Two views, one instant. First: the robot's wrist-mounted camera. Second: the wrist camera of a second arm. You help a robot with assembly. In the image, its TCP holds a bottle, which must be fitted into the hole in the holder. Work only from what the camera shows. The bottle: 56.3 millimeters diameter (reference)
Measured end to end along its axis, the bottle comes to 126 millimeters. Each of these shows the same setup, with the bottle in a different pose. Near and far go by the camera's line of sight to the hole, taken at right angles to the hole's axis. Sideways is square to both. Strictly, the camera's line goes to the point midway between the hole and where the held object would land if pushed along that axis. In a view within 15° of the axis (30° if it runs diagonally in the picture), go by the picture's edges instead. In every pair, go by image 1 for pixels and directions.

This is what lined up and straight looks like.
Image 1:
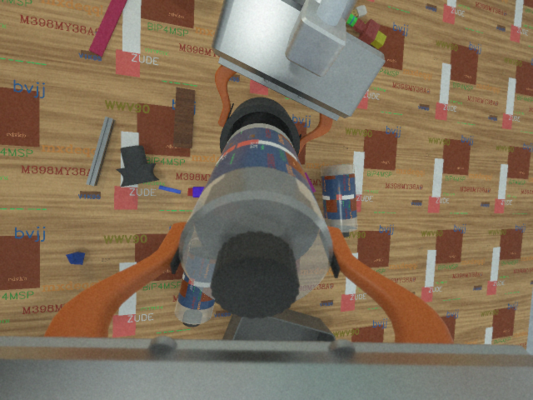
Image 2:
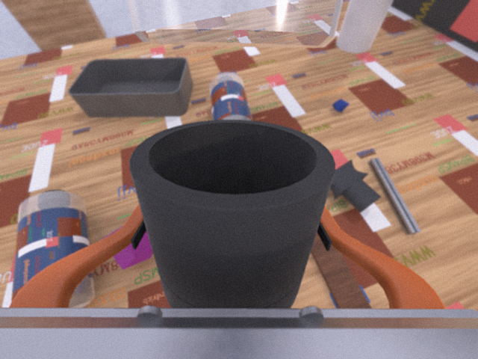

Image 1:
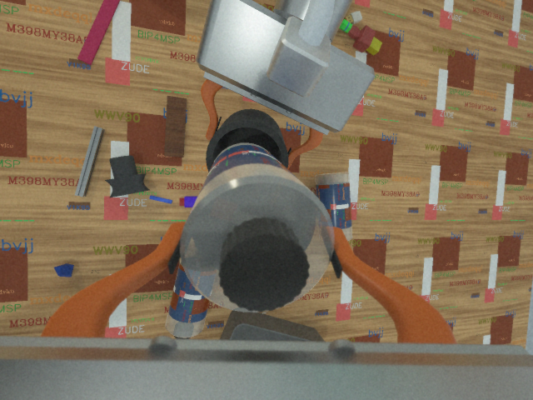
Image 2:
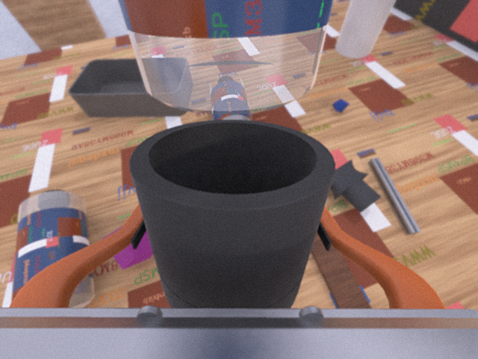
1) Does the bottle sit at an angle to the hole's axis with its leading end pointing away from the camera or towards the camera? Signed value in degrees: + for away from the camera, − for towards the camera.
11

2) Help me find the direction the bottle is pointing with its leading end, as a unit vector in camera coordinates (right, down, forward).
[-0.12, -0.30, 0.95]

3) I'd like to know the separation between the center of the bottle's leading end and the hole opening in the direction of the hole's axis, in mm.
23

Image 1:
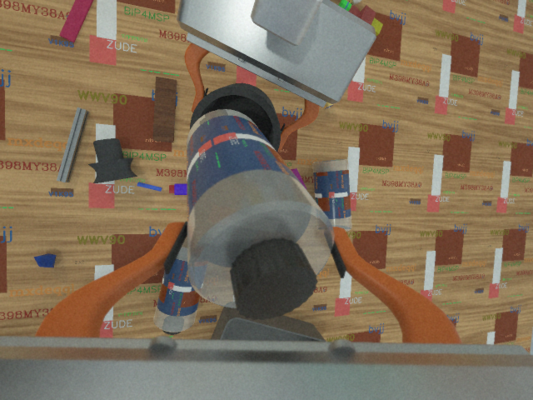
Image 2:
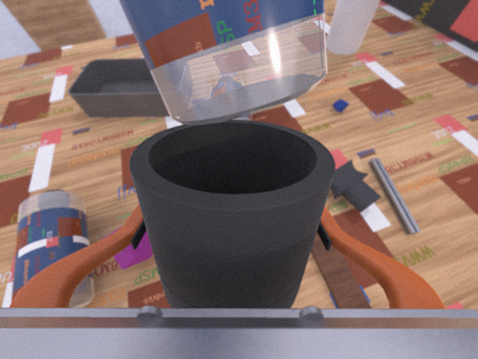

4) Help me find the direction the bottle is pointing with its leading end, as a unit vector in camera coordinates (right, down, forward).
[-0.27, -0.55, 0.79]

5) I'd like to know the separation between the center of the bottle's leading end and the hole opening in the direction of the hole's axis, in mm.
18
